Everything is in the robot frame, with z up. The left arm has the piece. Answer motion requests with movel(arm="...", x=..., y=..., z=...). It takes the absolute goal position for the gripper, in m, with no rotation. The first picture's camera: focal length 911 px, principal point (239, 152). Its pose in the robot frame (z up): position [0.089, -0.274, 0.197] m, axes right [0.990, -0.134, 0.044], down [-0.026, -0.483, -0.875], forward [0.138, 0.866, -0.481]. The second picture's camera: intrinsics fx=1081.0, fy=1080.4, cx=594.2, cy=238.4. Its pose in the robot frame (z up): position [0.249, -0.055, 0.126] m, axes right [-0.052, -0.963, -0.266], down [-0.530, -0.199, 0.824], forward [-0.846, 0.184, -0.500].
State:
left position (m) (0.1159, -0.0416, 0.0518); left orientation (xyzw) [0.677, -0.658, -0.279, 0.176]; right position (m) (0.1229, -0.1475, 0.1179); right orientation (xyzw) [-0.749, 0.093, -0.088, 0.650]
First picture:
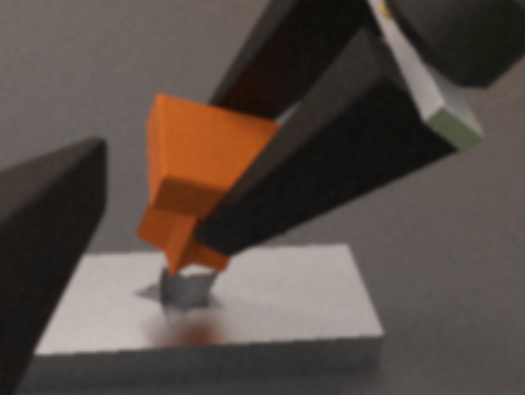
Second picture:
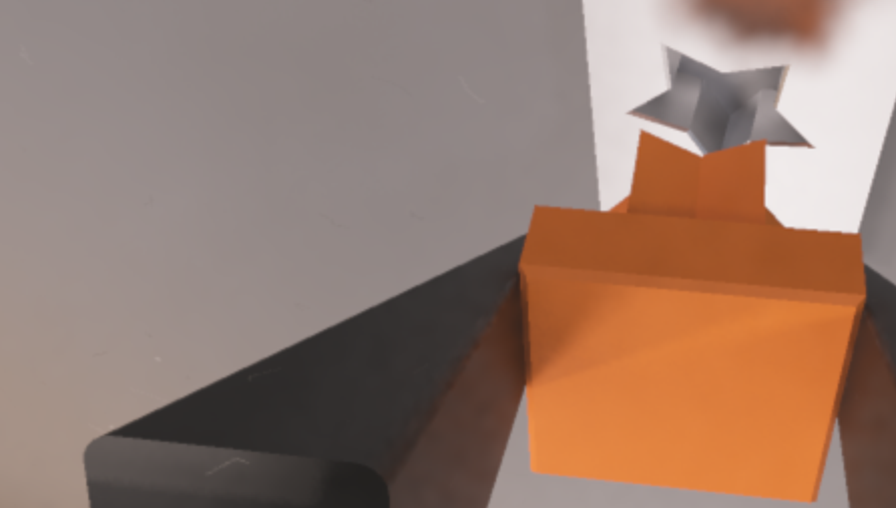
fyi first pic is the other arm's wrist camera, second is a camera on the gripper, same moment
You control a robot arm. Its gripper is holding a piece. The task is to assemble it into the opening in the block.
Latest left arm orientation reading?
[0.677, -0.658, -0.279, 0.176]

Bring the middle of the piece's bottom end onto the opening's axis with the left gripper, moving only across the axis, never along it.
movel(arm="left", x=0.1158, y=-0.0415, z=0.0518)

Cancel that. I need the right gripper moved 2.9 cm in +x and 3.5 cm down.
movel(arm="right", x=0.1519, y=-0.1475, z=0.0829)
